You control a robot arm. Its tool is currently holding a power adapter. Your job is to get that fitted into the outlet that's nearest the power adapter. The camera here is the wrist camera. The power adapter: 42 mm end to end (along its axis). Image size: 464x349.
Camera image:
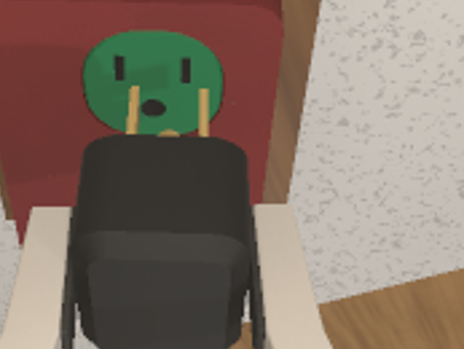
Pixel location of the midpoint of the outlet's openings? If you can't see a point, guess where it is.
(152, 88)

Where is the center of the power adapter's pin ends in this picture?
(169, 116)

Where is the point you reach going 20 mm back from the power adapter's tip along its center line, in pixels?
(165, 200)

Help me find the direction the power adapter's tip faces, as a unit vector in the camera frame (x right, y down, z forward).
[0.04, -0.75, 0.66]

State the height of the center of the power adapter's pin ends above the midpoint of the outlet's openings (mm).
7.7

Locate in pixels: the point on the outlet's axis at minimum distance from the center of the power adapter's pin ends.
(151, 116)

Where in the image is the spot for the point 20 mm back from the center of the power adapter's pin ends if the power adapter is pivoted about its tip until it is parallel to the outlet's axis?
(165, 200)

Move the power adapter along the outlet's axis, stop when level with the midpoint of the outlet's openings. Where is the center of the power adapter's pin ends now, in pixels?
(171, 87)

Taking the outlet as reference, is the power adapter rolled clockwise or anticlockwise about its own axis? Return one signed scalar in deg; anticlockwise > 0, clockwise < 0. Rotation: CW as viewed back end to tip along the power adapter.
0.0

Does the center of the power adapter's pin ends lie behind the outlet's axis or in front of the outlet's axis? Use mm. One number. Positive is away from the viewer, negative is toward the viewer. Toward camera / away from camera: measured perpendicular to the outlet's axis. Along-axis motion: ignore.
-0.5

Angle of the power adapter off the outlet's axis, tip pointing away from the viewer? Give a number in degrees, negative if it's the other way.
-0.2

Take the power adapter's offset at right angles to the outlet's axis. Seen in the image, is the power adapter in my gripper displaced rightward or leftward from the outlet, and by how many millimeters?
Rightward, 3.5 mm
